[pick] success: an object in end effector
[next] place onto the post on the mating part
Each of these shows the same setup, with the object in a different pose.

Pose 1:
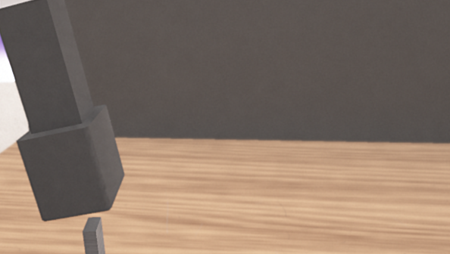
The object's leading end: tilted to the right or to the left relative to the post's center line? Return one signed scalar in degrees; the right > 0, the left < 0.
9
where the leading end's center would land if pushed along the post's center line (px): (90, 229)
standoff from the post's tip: 7.8 mm

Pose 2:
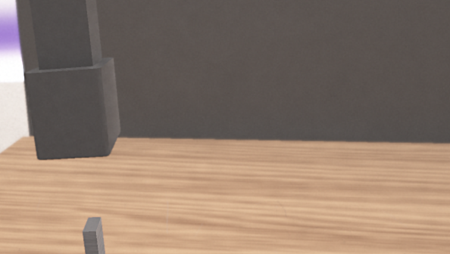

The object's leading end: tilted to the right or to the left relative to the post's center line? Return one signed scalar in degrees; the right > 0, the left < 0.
0
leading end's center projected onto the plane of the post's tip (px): (92, 224)
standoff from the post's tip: 19.0 mm

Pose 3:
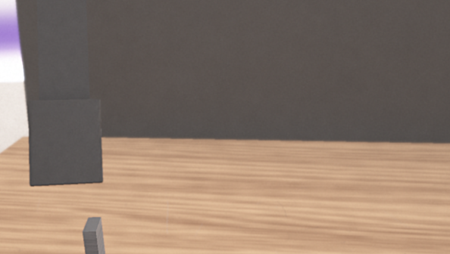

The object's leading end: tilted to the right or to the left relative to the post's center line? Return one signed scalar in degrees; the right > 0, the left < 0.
-5
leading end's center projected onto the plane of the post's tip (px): (73, 225)
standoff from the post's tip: 10.1 mm
